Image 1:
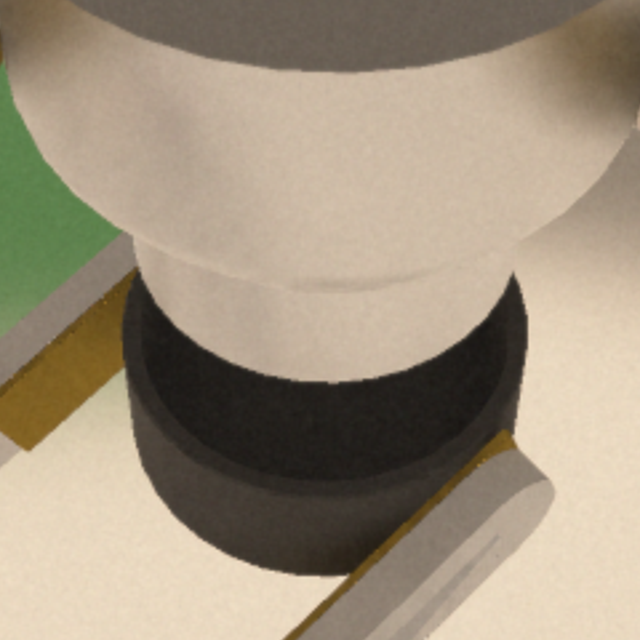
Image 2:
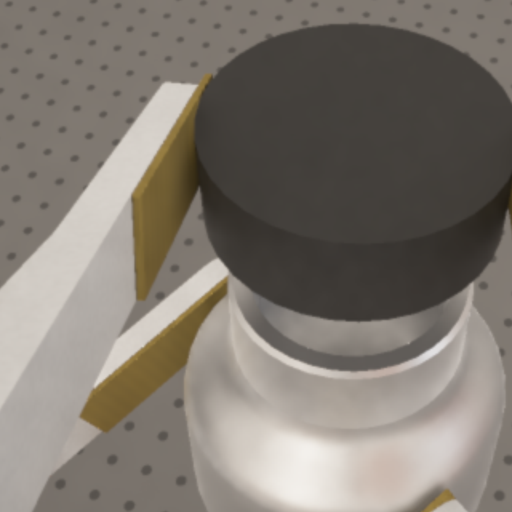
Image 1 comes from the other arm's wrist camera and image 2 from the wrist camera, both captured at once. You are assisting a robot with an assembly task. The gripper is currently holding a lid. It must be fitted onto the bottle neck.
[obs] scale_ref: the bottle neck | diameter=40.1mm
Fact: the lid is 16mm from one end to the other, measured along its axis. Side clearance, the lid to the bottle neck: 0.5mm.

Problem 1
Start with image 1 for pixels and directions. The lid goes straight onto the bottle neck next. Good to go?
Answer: Yes. It's lined up and straight, so push it straight on.
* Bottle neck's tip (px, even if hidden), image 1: (326, 224)
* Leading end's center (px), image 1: (325, 318)
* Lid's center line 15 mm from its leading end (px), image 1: (324, 394)
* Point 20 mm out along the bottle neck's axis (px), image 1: (325, 336)
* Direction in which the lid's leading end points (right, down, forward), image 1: [0.03, -0.70, -0.72]
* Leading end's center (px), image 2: (355, 202)
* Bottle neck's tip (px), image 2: (351, 272)
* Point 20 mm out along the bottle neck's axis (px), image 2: (356, 186)
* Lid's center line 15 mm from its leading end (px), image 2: (358, 128)
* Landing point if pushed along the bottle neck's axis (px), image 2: (351, 272)
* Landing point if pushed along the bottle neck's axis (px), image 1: (327, 224)
